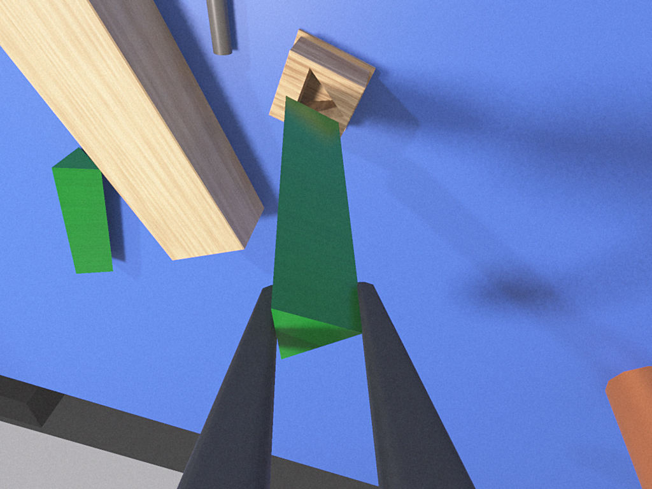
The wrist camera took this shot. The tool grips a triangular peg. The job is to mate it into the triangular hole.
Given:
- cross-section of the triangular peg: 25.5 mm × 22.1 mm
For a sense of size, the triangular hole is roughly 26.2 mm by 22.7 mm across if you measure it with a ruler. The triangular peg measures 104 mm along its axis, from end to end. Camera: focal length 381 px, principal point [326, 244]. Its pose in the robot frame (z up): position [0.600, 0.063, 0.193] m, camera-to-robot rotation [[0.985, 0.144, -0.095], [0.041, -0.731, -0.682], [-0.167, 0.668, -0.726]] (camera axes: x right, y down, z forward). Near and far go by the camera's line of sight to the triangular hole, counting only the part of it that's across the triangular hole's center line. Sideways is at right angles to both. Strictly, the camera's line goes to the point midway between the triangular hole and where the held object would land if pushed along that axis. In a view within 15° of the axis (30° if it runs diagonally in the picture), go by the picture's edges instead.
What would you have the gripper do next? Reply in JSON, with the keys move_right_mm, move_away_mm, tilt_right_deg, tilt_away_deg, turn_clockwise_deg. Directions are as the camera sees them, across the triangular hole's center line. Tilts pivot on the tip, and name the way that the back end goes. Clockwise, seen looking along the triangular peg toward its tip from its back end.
{"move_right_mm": -0.1, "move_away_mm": -4.1, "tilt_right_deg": -13, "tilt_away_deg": 1, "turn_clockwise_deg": 23}
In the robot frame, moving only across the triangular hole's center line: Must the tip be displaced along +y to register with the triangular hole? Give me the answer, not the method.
Yes
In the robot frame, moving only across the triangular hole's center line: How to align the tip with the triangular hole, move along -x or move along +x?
+x
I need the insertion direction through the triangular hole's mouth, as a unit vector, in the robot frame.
[0.00, 0.00, -1.00]
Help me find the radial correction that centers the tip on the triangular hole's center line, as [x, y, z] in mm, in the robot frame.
[1.6, 3.8, 0.0]
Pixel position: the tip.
[305, 123]
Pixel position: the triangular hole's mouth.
[314, 102]
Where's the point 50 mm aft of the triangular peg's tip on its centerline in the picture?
[305, 197]
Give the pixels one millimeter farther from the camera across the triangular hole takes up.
2.1
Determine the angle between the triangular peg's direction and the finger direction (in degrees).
0°
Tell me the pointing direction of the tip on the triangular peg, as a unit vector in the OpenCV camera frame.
[-0.04, -0.73, 0.68]
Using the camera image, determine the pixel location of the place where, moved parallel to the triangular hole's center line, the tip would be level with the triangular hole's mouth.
[311, 110]
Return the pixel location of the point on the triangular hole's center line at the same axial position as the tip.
[308, 115]
